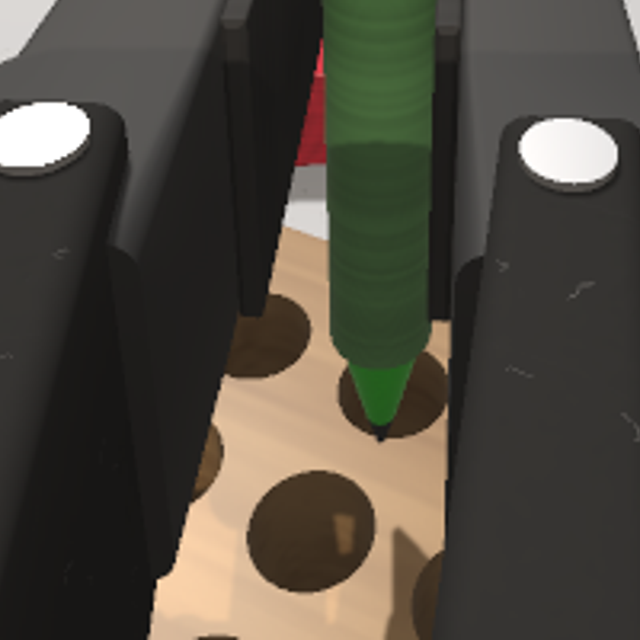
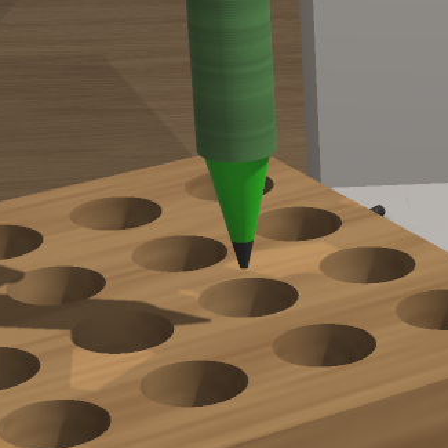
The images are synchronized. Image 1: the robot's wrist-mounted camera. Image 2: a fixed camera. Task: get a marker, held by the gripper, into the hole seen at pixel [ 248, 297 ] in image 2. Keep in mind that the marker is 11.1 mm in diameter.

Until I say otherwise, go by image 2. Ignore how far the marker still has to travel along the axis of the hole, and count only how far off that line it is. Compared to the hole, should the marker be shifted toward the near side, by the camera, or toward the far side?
Toward the far side, 9 mm.
